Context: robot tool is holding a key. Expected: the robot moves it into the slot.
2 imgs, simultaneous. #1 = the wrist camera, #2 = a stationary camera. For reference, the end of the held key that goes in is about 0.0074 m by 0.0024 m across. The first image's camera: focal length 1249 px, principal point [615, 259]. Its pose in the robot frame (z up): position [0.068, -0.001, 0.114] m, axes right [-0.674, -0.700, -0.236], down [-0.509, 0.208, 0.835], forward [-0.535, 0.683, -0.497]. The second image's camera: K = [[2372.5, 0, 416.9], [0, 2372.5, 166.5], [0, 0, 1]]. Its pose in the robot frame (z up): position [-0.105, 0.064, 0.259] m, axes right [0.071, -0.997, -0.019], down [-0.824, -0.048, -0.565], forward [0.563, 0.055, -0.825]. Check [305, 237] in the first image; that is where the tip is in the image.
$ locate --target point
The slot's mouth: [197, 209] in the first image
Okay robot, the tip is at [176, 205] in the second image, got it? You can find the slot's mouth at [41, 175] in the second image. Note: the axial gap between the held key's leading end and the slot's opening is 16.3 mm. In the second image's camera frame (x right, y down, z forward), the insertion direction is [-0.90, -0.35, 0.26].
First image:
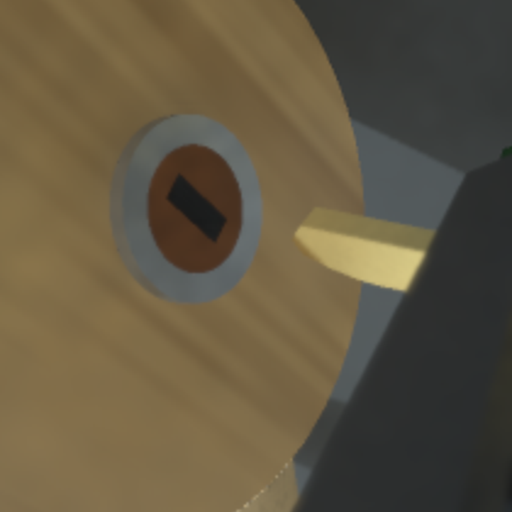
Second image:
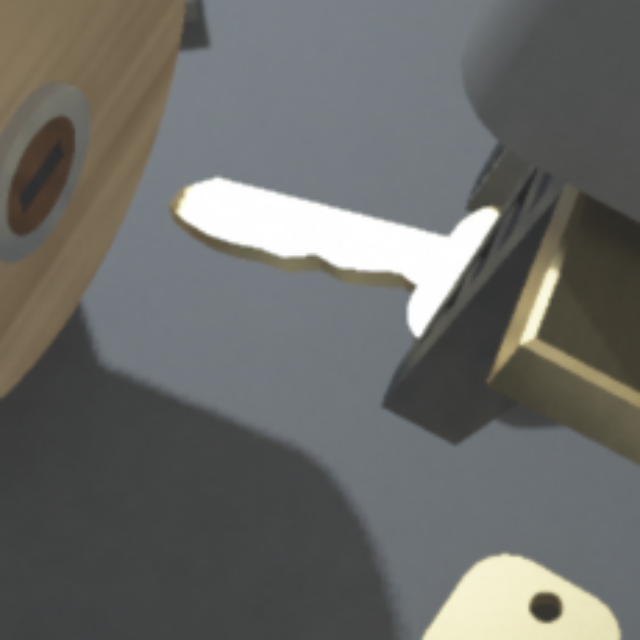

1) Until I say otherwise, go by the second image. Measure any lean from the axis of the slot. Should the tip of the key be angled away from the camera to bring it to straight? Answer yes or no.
no
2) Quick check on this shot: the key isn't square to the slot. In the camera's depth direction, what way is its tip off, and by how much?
Away from the camera, 10°
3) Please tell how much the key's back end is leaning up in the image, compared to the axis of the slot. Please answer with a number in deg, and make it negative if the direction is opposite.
6
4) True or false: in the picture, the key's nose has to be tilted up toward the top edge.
True
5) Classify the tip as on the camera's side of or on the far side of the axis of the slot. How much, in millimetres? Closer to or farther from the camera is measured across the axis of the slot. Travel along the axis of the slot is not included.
camera's side, 3.5 mm
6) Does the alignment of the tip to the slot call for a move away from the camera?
yes
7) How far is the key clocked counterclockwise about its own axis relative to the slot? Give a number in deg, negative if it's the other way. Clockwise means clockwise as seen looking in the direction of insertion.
-7
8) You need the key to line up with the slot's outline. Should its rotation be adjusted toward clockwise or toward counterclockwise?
It should be adjusted toward counterclockwise.
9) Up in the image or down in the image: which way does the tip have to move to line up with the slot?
down
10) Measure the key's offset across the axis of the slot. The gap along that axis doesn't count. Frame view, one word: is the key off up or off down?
up
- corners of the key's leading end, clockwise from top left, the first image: [306, 220], [317, 236], [303, 254], [291, 239]
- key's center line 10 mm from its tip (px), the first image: [380, 254]
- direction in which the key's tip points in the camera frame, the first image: [-0.83, -0.16, 0.54]
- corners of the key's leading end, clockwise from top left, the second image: [179, 189], [184, 206], [173, 221], [168, 204]
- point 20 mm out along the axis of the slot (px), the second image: [210, 244]
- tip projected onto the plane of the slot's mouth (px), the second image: [37, 149]
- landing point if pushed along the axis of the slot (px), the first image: [177, 239]
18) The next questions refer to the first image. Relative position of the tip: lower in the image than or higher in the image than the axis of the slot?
lower
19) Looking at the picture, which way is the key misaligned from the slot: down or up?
Down
